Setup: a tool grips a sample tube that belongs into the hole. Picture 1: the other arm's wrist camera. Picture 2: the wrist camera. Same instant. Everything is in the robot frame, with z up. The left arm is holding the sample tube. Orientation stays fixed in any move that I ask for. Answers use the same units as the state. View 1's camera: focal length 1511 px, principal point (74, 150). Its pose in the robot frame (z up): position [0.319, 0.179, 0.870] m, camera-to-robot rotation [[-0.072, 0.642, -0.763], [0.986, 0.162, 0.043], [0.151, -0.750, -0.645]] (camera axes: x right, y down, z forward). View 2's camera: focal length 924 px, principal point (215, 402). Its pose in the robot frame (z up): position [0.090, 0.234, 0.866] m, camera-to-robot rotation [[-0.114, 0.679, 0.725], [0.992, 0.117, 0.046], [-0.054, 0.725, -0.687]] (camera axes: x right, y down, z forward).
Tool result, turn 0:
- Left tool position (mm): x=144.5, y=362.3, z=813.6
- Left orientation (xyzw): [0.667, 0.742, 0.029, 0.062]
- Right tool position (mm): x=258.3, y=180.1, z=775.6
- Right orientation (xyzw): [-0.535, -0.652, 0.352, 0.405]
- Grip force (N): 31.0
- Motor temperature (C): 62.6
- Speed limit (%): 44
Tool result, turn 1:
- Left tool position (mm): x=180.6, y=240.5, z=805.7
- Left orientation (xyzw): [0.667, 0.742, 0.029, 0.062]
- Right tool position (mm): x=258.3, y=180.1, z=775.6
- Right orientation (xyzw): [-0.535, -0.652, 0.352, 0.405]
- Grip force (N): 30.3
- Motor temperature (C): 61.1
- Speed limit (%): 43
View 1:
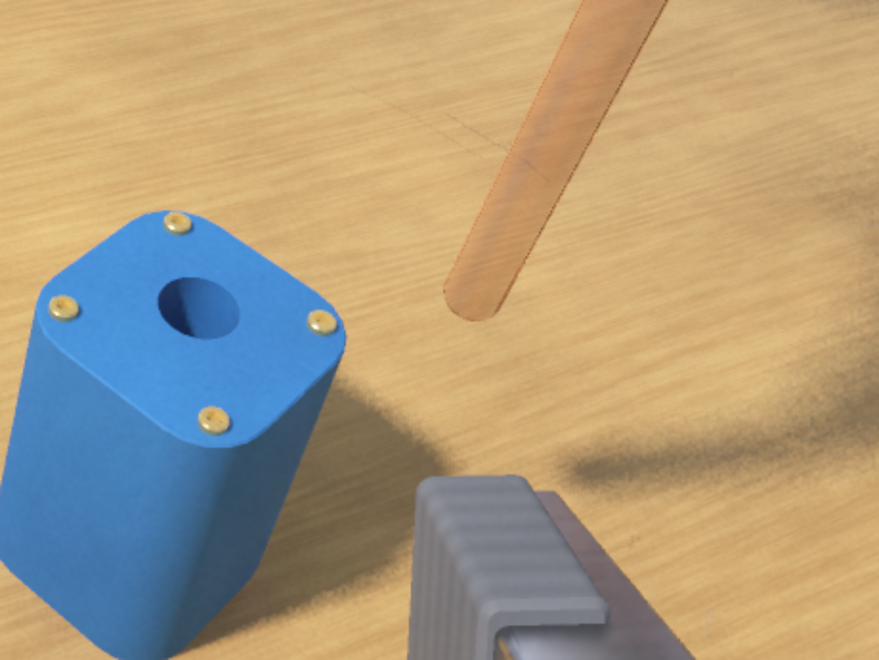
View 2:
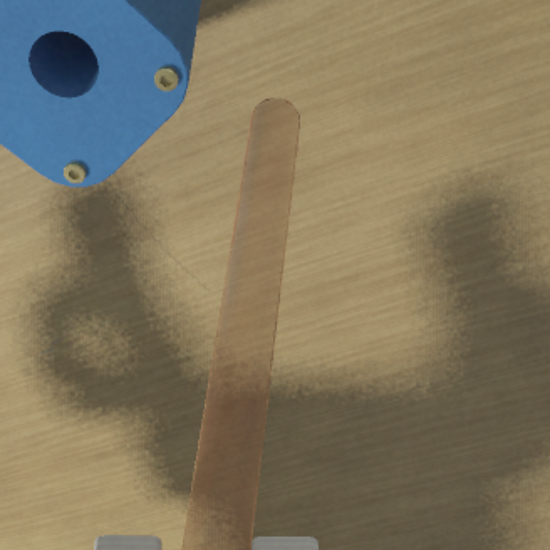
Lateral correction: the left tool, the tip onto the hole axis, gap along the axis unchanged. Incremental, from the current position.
x=0.9, y=-36.7, z=0.0

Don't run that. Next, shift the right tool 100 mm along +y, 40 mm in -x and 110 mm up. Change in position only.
x=-40.0, y=100.0, z=110.0
